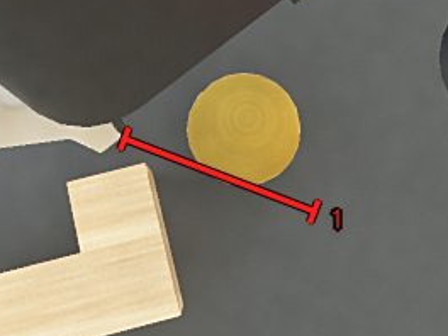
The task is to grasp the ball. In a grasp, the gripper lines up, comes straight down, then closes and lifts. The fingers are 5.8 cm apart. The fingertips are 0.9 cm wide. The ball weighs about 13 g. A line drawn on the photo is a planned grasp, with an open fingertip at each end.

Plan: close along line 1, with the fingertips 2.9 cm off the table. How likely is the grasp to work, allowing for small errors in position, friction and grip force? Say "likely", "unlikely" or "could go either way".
unlikely
